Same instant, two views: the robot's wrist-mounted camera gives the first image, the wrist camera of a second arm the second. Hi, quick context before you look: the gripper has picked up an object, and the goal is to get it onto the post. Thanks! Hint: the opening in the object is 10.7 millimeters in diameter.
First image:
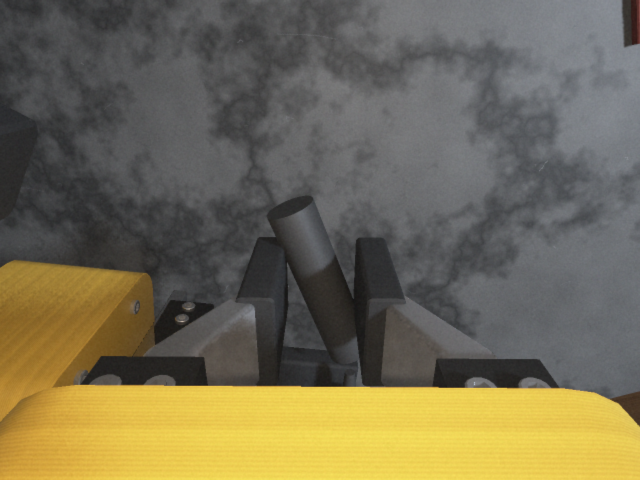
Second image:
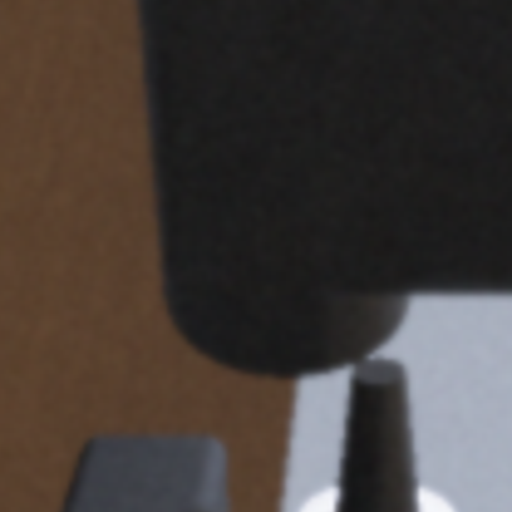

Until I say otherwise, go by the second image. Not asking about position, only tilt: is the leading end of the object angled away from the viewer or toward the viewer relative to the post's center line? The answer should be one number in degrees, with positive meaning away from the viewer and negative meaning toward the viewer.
21
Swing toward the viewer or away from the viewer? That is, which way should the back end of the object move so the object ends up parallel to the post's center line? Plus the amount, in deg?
21° away
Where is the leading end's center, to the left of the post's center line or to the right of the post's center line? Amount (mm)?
5.0 mm left
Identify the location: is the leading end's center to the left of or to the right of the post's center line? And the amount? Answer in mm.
5.0 mm left
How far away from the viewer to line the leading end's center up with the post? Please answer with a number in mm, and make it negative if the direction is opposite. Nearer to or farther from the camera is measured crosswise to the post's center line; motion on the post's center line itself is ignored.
-0.3
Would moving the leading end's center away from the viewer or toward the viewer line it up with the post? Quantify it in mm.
0.3 mm toward
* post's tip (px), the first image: x=349, y=372
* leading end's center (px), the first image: x=350, y=348
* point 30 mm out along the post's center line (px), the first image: x=353, y=287
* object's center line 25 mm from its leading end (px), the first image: x=322, y=284
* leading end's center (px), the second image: x=288, y=288
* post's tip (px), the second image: x=379, y=370
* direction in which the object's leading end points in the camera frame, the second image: [-0.01, 0.63, 0.78]
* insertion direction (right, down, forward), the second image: [0.00, 0.86, 0.50]
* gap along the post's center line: 4.9 mm
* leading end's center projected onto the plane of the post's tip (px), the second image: x=289, y=368
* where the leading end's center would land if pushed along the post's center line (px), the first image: x=349, y=361
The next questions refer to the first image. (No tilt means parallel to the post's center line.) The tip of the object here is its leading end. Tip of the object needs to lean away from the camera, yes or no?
No
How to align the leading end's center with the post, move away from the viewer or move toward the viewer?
toward
